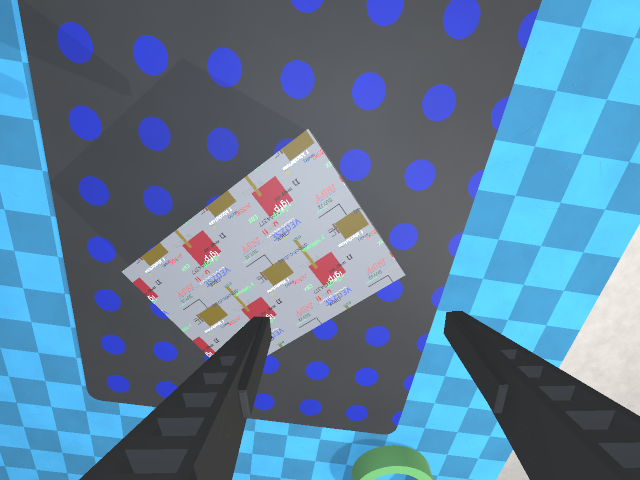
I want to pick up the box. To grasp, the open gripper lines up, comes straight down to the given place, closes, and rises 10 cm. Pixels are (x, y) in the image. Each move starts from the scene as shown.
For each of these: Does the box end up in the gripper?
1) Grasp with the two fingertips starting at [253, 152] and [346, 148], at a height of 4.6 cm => No
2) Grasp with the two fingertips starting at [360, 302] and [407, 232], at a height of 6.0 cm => No
